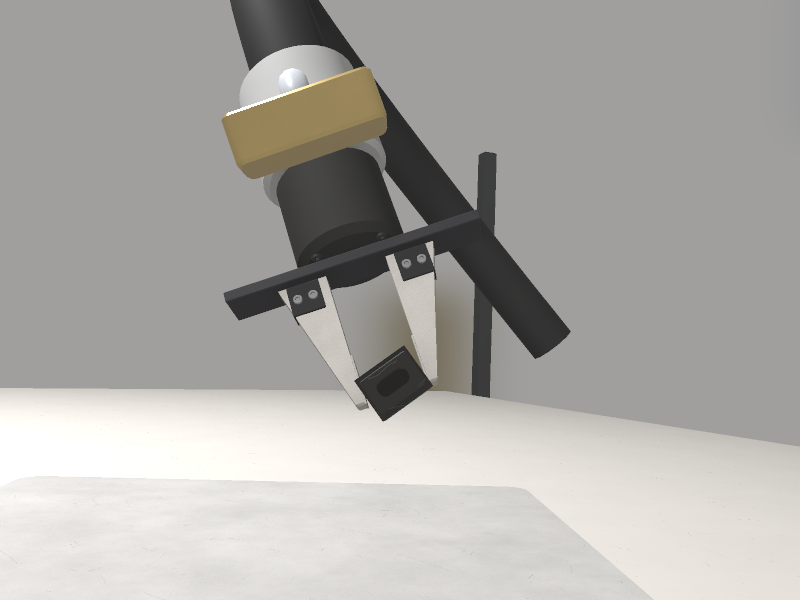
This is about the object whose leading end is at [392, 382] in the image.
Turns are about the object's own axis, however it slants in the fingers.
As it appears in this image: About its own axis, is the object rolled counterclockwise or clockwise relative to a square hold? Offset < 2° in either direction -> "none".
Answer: counterclockwise
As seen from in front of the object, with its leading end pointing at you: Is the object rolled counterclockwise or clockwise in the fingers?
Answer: counterclockwise
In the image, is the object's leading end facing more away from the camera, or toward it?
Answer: toward
